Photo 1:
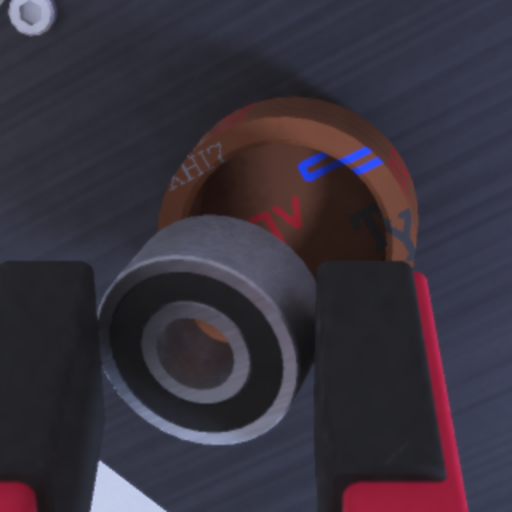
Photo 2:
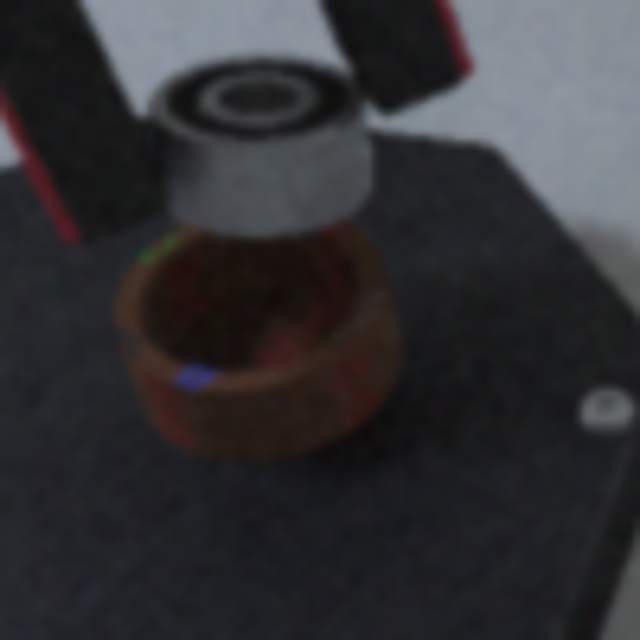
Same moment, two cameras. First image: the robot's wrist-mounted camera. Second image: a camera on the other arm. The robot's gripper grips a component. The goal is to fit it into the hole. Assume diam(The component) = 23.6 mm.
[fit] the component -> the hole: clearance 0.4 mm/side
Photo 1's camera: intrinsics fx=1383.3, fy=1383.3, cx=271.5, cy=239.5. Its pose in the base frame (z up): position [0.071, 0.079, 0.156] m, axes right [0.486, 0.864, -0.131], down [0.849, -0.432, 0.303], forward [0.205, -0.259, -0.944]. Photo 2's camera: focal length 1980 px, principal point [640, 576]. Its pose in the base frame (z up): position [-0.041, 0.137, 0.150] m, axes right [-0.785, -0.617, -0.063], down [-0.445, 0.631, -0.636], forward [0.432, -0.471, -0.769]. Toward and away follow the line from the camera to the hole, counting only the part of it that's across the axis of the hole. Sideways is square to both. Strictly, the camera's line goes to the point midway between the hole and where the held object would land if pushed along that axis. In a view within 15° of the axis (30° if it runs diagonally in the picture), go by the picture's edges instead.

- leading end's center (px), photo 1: [226, 308]
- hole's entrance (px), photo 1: [284, 244]
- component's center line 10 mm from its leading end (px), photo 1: [196, 352]
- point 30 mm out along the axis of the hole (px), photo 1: [247, 336]
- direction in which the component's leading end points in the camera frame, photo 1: [0.29, -0.43, 0.85]
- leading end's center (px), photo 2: [266, 184]
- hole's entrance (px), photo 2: [250, 293]
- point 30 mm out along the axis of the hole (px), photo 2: [187, 76]
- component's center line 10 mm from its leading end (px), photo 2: [258, 102]
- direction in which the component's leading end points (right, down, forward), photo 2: [-0.04, 0.78, 0.63]
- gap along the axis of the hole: 10.4 mm
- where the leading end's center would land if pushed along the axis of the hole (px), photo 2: [284, 254]
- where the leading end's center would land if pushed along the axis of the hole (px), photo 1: [240, 278]
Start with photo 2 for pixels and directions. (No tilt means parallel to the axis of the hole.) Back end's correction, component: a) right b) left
b
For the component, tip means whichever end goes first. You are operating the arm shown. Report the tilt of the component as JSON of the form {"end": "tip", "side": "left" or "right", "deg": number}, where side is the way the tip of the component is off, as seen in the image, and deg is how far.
{"end": "tip", "side": "left", "deg": 9}
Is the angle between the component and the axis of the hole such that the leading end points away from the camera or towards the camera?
towards
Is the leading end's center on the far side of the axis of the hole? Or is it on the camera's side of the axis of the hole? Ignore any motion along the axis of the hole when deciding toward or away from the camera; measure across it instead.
far side
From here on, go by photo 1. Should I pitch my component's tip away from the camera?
Yes.
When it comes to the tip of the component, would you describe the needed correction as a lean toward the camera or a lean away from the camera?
Away
